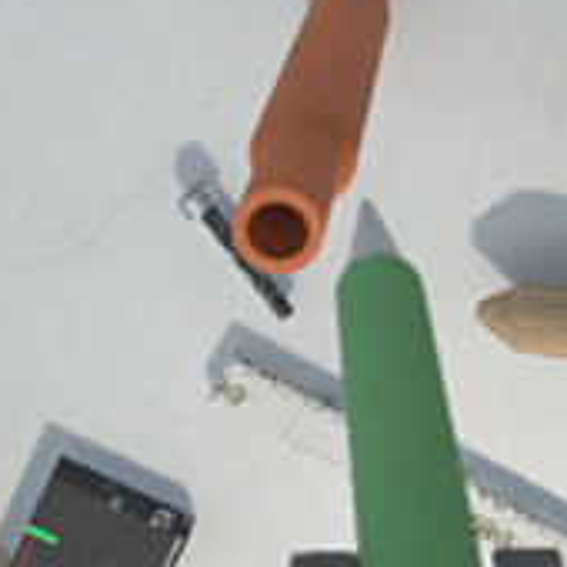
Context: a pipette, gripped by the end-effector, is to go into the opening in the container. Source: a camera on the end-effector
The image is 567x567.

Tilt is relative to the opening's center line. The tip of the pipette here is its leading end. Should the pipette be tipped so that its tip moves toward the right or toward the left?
Its tip should move toward the right.
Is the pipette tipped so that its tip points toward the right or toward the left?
Its tip points toward the left.
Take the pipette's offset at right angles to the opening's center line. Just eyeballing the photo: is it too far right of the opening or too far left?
It's too far right.
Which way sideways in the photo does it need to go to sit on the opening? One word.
left
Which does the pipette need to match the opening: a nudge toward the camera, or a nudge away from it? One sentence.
It needs a nudge away from the camera.
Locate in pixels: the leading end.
(366, 204)
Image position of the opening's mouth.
(277, 231)
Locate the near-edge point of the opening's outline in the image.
(285, 202)
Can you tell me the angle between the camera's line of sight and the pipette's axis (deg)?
24°
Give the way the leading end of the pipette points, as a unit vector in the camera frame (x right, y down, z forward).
[-0.02, -0.31, 0.95]
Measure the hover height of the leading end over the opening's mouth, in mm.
11.7 mm
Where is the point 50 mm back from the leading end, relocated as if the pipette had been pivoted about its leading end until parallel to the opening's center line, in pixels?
(329, 391)
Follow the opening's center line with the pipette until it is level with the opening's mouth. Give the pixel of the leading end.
(372, 173)
